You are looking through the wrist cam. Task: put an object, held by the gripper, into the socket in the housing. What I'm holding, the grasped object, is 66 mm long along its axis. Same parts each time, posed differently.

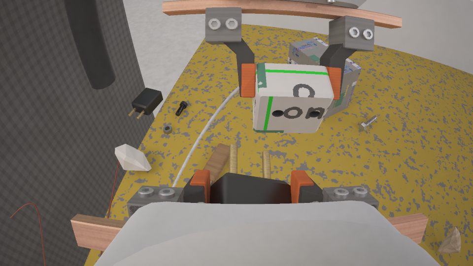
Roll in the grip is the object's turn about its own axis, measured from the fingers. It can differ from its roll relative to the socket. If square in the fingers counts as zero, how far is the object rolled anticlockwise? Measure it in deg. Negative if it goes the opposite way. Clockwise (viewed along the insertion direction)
-23
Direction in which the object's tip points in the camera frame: [0.01, -0.87, 0.50]

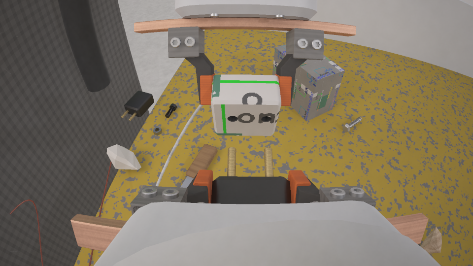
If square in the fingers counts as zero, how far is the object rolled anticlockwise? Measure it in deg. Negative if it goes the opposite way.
0
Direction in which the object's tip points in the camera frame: [0.01, -0.87, 0.50]
